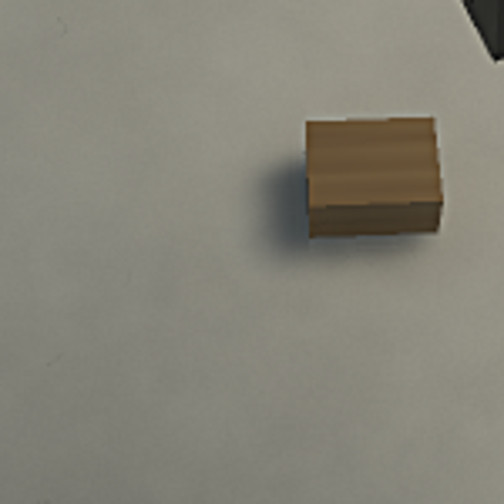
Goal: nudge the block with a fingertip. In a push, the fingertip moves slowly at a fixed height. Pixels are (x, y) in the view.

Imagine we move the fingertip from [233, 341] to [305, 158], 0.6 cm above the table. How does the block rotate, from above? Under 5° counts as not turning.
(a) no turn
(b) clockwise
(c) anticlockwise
b
